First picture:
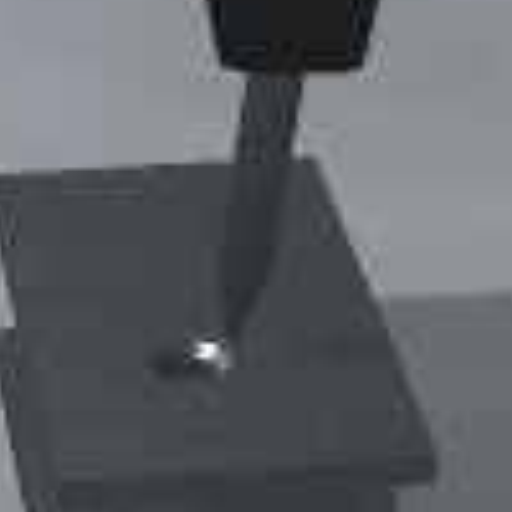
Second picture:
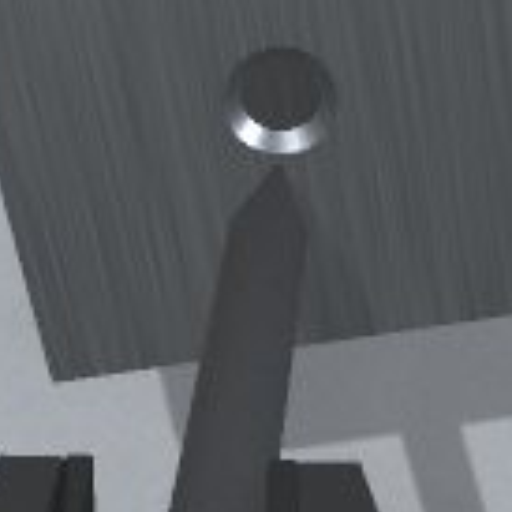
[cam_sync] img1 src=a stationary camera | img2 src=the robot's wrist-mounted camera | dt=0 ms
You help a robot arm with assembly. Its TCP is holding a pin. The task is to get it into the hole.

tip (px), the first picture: [231, 338]
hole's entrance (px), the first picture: [188, 360]
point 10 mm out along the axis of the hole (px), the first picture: [189, 278]
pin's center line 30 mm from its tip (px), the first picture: [272, 98]
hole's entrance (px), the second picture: [280, 101]
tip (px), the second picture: [278, 169]
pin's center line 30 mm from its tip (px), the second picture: [234, 435]
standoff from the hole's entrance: 3 mm
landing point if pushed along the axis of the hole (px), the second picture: [278, 153]
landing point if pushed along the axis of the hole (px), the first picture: [231, 361]
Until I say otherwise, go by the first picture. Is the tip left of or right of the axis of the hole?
right
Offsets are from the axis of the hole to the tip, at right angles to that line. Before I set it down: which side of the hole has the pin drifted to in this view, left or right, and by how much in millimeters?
Right, 5 millimeters
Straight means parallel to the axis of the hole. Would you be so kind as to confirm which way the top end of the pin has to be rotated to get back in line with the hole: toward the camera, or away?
Away
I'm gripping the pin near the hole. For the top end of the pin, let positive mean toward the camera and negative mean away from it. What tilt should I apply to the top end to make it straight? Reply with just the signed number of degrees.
-5
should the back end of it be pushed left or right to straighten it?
left
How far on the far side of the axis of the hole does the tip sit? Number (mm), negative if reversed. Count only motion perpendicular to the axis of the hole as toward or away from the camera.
0
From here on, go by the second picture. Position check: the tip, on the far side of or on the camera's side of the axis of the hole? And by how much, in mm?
far side, 5 mm
